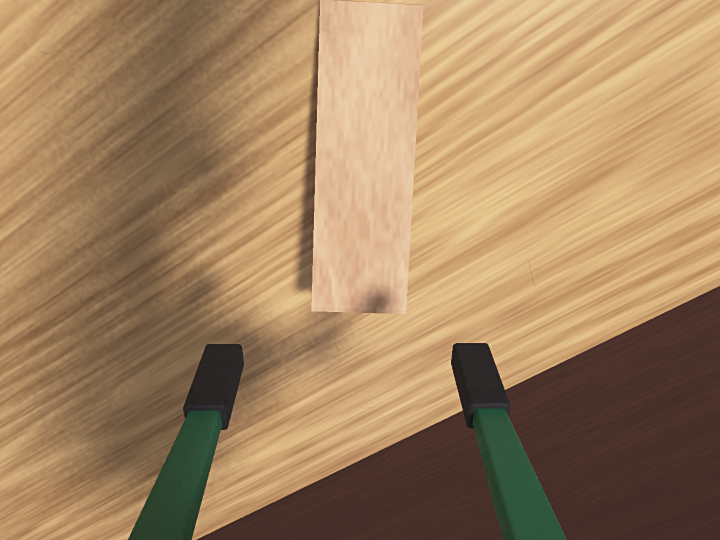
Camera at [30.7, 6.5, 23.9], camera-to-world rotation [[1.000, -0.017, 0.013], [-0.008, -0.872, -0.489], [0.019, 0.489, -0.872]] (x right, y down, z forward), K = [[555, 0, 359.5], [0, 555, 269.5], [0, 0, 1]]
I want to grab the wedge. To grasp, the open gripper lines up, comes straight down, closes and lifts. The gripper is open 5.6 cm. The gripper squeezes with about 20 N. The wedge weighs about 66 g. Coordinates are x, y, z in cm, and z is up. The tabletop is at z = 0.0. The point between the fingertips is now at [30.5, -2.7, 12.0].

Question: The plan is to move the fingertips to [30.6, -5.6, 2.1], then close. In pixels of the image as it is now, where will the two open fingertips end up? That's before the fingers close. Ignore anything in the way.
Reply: [289, 268] and [414, 268]

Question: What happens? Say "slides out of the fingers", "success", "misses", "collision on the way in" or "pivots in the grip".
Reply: success

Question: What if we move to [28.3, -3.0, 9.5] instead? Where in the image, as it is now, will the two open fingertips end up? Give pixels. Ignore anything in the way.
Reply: [187, 313] and [368, 312]

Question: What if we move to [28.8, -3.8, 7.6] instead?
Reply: [217, 301] and [379, 301]
